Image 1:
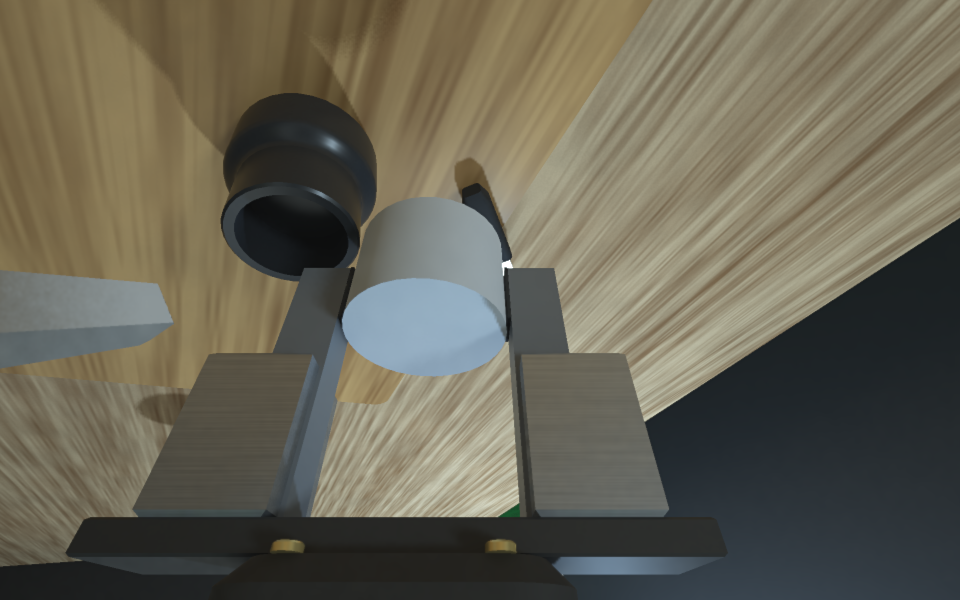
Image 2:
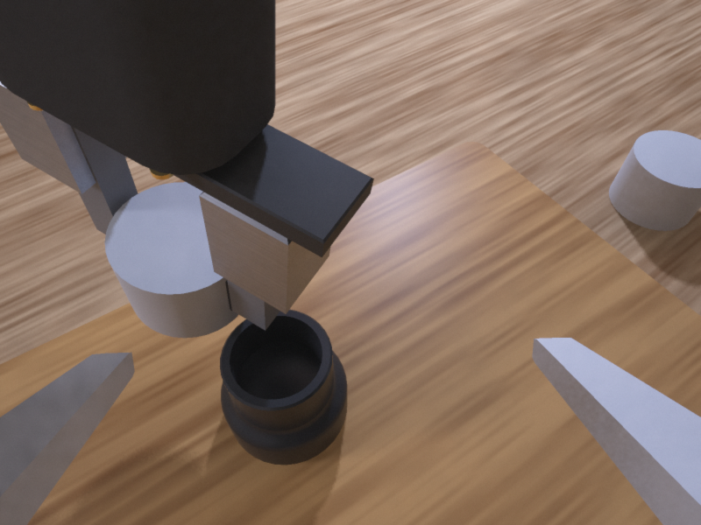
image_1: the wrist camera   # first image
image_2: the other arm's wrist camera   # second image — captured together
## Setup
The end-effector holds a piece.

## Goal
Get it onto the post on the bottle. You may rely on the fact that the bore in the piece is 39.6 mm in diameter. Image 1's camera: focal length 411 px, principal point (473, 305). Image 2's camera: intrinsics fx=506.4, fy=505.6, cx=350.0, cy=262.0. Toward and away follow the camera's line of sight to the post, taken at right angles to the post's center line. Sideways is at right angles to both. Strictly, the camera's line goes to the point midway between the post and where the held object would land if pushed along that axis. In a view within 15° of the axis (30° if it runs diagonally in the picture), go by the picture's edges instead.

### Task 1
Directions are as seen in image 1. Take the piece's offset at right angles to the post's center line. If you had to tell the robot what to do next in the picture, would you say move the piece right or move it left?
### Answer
I'd say move it left.
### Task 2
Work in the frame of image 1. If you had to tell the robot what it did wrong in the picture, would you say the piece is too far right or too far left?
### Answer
I'd say it's too far right.
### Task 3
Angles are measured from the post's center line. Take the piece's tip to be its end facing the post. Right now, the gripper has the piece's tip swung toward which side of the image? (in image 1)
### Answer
Right
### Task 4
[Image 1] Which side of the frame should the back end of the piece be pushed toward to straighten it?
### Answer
Right
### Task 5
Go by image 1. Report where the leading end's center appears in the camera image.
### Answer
(433, 254)
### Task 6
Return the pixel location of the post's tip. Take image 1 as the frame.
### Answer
(293, 239)
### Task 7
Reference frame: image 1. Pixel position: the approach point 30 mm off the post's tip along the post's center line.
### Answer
(277, 317)
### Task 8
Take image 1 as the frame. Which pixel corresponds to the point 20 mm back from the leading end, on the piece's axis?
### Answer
(428, 302)
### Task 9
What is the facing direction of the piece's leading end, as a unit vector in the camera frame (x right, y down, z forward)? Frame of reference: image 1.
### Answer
[0.00, -0.76, 0.65]
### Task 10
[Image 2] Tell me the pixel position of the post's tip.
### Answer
(276, 355)
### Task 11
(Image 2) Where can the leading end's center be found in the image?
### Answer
(192, 284)
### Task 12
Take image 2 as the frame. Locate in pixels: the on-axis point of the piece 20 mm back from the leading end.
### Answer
(184, 253)
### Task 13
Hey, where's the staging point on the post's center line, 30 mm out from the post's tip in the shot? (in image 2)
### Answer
(264, 308)
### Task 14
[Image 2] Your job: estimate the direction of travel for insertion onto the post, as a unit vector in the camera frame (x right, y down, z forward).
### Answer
[0.00, 0.61, 0.79]
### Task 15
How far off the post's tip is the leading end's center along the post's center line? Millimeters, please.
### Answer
5 mm
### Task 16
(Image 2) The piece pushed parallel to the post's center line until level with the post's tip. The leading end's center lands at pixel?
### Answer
(195, 291)
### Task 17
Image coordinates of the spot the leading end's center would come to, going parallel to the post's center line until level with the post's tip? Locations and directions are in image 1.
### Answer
(431, 243)
